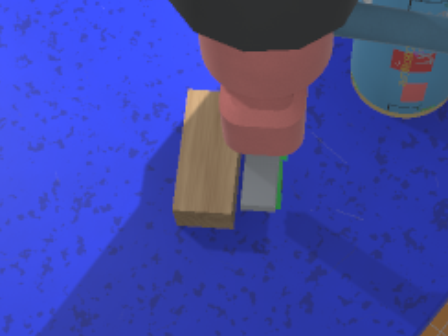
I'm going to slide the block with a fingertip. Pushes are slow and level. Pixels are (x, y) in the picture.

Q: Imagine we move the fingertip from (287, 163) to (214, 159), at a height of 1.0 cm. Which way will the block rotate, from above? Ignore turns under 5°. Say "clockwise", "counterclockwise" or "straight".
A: straight
